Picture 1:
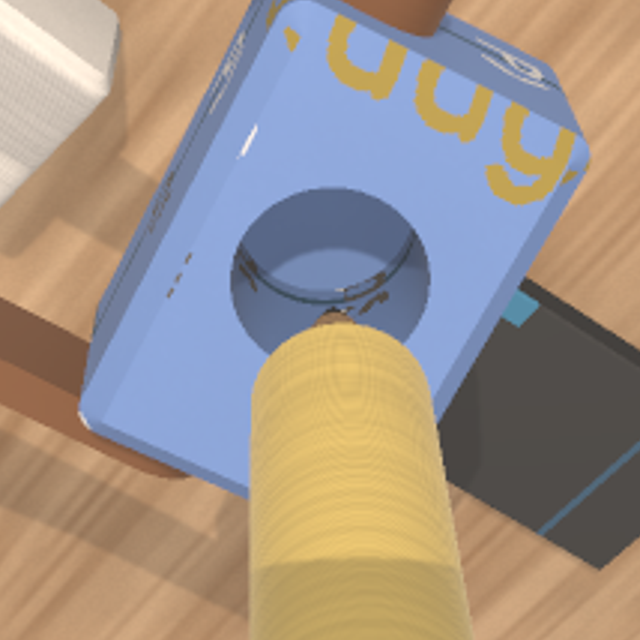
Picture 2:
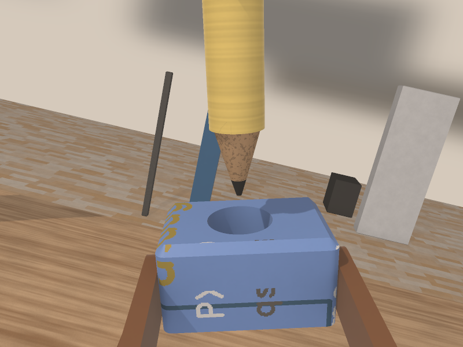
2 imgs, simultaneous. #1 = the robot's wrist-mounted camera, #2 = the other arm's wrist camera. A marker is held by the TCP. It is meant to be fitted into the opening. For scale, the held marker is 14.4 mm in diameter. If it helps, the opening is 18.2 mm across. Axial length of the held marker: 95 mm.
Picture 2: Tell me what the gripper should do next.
It's lined up and straight, so guide it straight in.
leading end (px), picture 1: x=333, y=314
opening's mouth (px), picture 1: x=330, y=282
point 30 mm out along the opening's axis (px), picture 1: x=342, y=429
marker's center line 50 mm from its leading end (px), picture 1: x=358, y=615
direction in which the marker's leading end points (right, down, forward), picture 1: [-0.04, -0.43, 0.90]
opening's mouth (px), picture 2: x=239, y=219
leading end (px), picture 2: x=239, y=194
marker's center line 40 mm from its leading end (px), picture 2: x=234, y=40
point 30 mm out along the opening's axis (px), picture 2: x=236, y=112
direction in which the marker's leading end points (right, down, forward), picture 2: [0.04, 0.95, 0.32]
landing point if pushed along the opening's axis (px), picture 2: x=239, y=219
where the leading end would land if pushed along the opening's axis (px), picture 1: x=330, y=282
